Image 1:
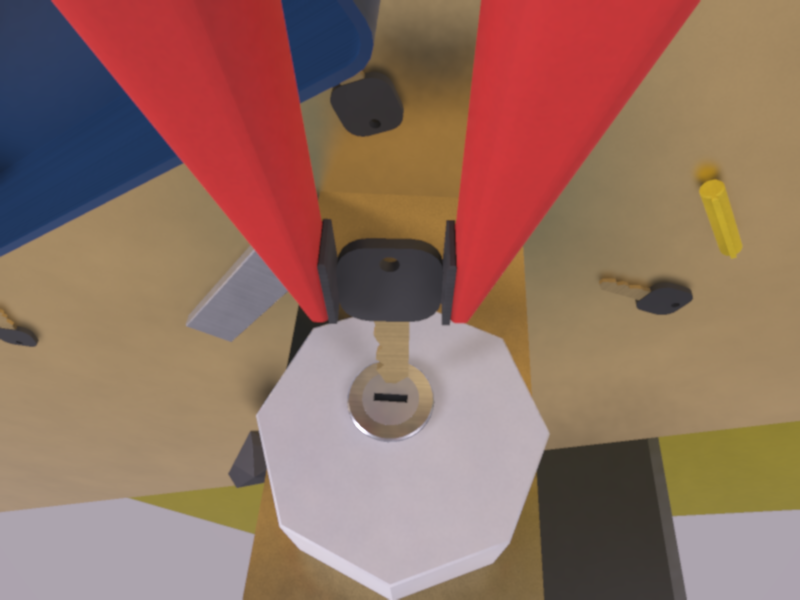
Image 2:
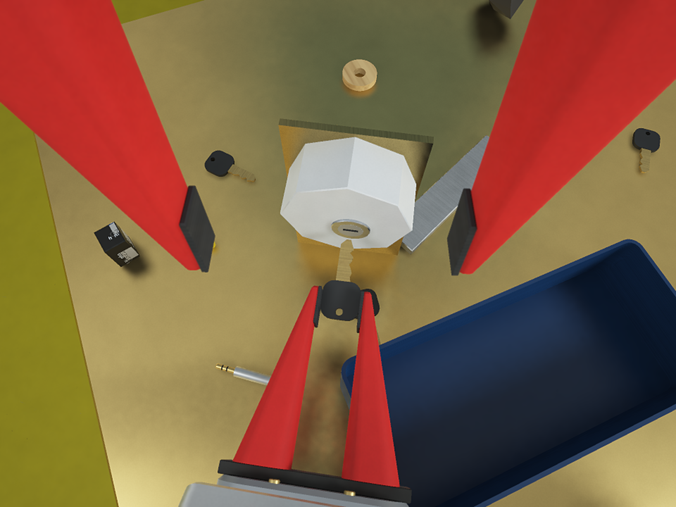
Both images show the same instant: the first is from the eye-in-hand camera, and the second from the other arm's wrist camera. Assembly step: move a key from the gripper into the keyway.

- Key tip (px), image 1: (391, 379)
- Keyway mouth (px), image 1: (390, 397)
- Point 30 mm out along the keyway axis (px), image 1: (387, 341)
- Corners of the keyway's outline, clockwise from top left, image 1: (374, 392), (408, 394), (407, 402), (373, 400)
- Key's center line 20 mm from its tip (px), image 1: (390, 327)
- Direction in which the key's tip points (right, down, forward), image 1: [0.00, 0.68, 0.73]
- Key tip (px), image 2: (349, 240)
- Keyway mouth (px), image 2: (350, 230)
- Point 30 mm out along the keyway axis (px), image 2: (343, 280)
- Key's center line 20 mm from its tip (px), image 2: (344, 274)
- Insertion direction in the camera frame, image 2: [0.14, -0.91, 0.39]
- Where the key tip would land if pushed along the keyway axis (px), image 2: (350, 232)
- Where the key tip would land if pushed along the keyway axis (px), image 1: (391, 387)

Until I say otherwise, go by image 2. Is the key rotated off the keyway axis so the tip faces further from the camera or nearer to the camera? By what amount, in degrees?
11 deg nearer

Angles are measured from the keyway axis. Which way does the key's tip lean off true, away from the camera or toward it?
Toward

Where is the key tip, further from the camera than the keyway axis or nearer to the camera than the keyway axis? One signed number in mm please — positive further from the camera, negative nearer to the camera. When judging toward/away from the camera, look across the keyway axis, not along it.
3

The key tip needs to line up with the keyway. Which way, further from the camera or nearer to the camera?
Nearer

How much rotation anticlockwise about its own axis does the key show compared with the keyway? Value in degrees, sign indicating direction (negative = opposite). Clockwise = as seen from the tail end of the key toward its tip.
3

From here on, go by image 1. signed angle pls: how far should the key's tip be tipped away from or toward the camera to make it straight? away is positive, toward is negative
+10°
